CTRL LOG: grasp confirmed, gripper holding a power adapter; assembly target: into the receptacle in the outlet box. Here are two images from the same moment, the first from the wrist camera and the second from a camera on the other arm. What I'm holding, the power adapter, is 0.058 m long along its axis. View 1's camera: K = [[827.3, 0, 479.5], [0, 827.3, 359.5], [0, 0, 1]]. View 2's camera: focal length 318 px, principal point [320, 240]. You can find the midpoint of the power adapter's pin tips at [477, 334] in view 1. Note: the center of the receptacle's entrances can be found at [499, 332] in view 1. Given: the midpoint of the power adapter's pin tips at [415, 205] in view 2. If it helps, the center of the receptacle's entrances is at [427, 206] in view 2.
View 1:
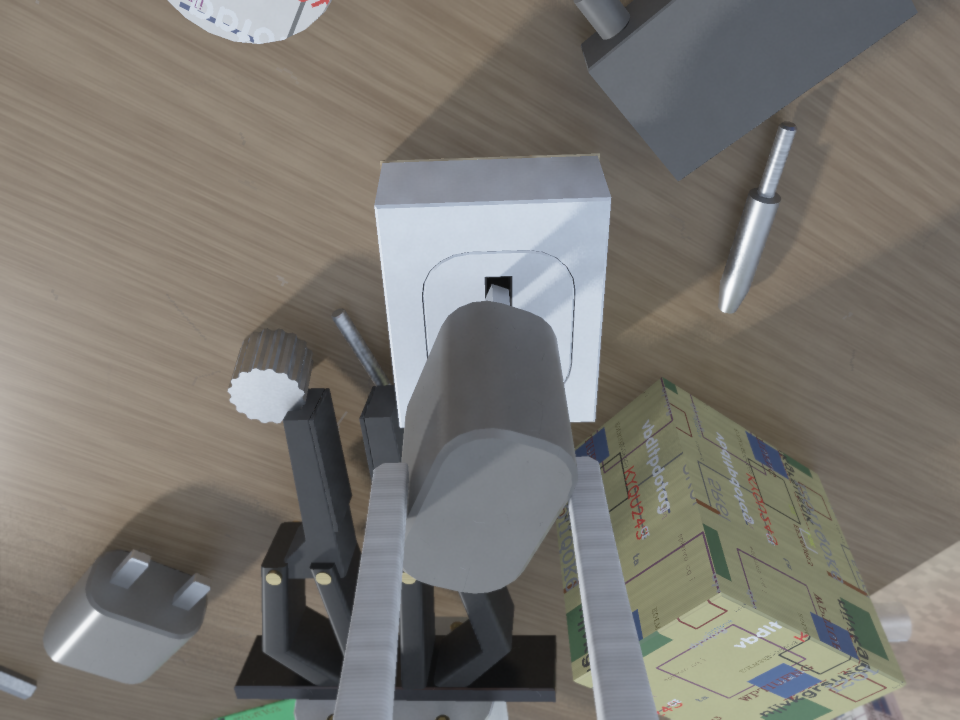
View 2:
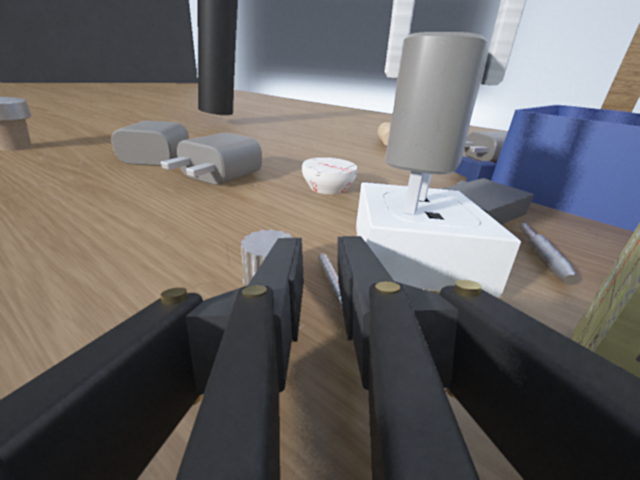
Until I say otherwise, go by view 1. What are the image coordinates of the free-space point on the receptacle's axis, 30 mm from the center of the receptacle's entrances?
[504, 416]
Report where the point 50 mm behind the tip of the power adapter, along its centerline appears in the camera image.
[481, 488]
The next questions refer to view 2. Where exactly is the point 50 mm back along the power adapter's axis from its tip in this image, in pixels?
[443, 70]
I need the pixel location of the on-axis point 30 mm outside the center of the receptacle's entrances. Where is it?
[444, 131]
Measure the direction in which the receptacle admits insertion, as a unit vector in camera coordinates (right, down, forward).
[-0.07, 0.91, 0.41]
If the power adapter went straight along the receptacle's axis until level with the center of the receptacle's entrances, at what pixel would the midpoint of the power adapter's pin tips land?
[415, 205]
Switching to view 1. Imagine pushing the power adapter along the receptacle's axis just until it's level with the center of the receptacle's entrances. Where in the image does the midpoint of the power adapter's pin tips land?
[477, 333]
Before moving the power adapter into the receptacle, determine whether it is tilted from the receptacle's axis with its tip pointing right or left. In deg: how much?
0.0°
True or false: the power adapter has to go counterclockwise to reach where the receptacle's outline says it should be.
True.
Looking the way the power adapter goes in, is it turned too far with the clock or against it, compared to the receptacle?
With it
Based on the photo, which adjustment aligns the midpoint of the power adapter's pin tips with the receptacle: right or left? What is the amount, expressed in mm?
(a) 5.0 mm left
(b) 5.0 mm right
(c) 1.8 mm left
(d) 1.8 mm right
b
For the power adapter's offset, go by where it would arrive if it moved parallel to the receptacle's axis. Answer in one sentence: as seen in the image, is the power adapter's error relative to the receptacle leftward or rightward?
Its error is leftward.
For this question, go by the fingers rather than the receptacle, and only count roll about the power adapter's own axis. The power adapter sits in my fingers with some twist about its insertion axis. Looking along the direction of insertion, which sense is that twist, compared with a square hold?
Clockwise
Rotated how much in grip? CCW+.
-22.5°
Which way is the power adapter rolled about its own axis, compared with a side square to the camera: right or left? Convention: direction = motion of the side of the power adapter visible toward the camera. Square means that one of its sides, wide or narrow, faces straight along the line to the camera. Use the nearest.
right
